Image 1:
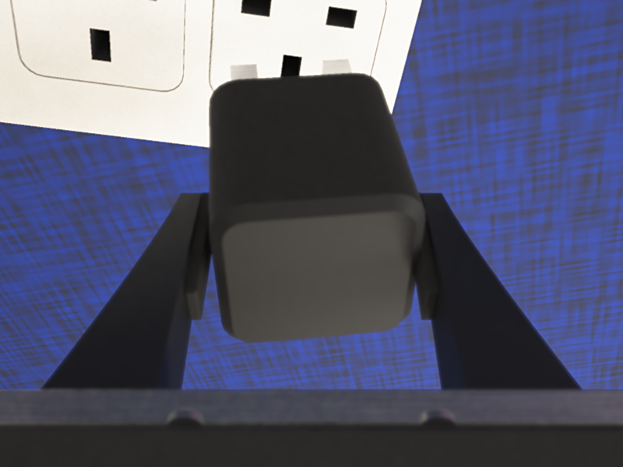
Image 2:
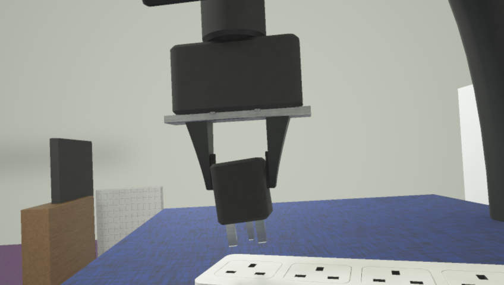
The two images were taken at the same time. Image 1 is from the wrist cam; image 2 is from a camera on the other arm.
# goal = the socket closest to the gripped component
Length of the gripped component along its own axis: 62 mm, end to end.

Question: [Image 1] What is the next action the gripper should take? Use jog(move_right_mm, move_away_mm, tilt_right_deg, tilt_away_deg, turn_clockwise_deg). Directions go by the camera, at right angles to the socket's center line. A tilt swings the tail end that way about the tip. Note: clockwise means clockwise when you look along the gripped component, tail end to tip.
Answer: jog(0.4, -5.8, -6, -1, 8)
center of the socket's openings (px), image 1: (294, 45)
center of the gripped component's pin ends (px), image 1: (290, 102)
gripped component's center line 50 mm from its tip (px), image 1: (312, 239)
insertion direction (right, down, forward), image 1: [0.00, -0.67, 0.74]
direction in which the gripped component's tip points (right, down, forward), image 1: [-0.11, -0.68, 0.72]
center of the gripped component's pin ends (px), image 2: (250, 241)
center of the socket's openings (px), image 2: (249, 268)
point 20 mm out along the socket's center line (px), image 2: (248, 241)
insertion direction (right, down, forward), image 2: [0.05, 1.00, -0.03]
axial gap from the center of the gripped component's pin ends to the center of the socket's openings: 0.0188 m
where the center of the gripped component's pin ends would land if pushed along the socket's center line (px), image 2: (251, 266)
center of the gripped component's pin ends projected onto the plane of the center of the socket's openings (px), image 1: (291, 65)
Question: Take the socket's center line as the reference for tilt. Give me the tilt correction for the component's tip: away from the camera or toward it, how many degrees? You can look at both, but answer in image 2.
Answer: Away from the camera, 2°
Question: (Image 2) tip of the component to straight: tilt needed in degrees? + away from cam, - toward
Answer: +2°
